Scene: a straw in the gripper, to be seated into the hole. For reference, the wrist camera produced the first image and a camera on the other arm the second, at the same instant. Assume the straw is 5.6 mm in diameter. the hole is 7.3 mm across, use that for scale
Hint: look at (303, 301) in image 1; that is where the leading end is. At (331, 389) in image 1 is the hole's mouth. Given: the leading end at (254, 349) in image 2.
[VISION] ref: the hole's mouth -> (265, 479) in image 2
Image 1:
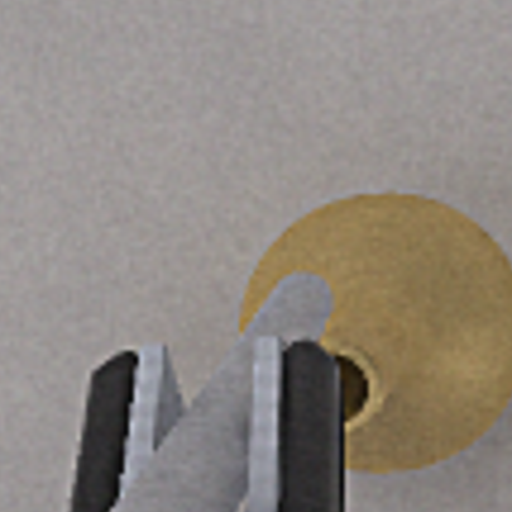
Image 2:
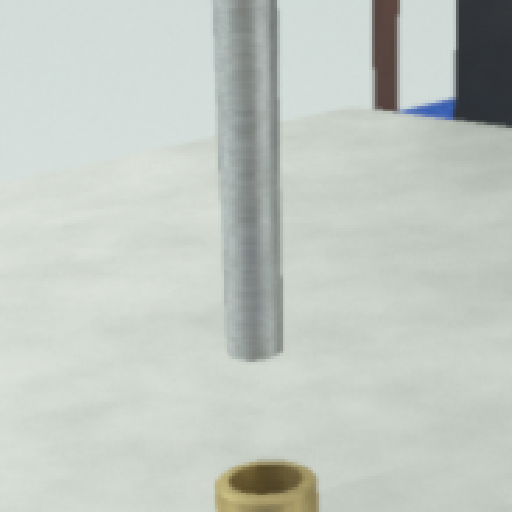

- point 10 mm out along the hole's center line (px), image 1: (320, 401)
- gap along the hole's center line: 10.1 mm
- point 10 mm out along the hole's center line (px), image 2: (261, 382)

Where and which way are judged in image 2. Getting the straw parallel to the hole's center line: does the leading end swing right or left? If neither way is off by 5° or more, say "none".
none

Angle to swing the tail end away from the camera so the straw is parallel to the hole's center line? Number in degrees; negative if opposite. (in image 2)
+6

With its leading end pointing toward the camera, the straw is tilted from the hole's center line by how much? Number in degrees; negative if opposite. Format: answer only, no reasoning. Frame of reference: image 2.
-6
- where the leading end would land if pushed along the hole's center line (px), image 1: (315, 294)

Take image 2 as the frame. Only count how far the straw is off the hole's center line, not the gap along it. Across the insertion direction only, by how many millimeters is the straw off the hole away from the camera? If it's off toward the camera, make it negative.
+9.6 mm
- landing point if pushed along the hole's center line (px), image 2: (258, 441)

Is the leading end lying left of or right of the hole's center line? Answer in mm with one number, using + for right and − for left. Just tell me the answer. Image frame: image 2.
-0.5

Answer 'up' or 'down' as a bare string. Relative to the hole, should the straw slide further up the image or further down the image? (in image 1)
down
